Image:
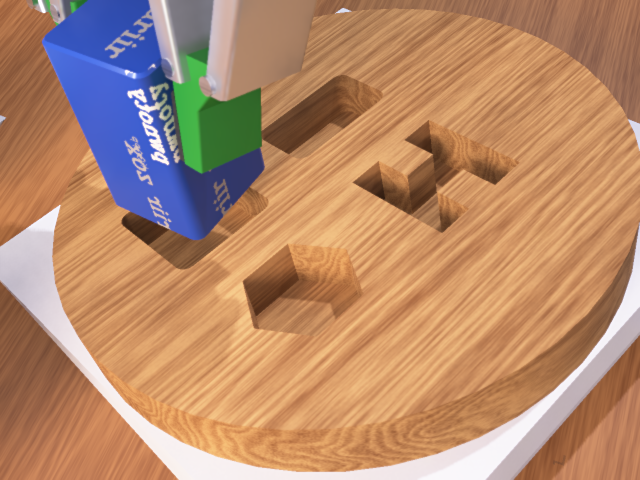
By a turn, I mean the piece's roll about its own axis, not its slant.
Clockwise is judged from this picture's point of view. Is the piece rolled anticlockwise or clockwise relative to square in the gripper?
anticlockwise

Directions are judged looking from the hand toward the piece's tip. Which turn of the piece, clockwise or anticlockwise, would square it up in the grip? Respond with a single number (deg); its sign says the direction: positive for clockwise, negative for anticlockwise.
13

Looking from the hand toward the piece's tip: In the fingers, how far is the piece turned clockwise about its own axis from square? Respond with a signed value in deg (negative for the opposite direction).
-13

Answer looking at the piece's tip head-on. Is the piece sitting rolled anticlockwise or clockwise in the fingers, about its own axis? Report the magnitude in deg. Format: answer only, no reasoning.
clockwise, 13°
